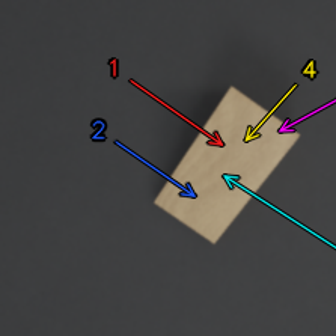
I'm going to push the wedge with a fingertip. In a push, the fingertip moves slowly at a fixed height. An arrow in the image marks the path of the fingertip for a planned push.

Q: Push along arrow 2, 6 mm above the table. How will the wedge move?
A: It slides, and turns counterclockwise by about 35° (seen from above).
